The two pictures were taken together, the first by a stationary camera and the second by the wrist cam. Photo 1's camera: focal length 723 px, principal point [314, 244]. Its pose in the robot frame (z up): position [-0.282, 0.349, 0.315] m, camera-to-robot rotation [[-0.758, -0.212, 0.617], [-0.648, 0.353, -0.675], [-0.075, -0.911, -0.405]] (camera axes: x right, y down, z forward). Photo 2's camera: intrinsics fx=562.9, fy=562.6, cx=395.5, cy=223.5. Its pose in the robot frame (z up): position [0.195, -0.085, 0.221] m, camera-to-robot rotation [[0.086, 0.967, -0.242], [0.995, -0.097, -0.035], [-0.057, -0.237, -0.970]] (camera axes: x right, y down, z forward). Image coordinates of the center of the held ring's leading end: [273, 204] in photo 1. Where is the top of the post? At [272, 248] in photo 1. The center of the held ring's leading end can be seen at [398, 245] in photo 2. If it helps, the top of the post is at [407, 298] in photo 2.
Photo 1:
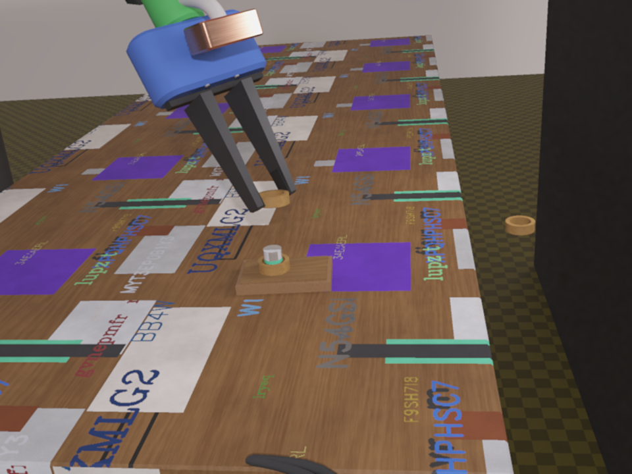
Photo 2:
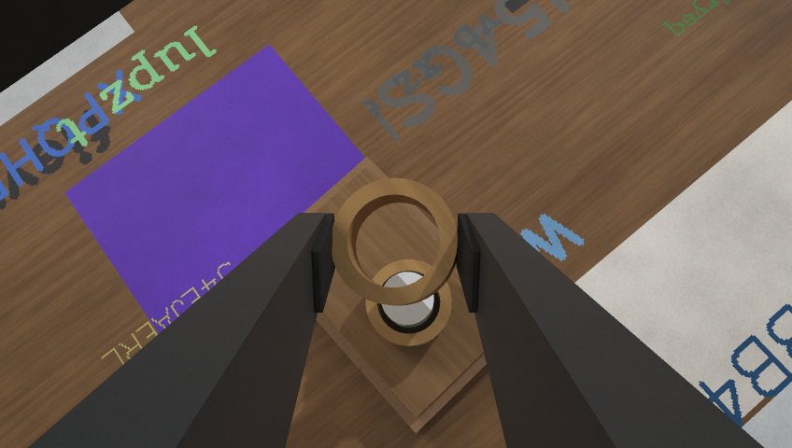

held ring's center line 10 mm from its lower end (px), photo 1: [272, 193]
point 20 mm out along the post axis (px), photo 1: [270, 229]
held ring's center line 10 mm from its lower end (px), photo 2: [393, 240]
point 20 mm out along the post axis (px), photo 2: [404, 290]
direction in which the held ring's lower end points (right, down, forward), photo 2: [0.14, 0.16, 0.98]
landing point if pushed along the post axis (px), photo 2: [406, 273]
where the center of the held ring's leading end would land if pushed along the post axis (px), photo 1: [278, 250]

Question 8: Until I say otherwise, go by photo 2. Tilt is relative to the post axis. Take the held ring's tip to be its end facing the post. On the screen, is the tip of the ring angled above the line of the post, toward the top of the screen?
Yes

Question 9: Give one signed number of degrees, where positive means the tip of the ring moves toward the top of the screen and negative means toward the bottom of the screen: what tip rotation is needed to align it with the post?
-5

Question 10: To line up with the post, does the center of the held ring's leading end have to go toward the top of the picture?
no
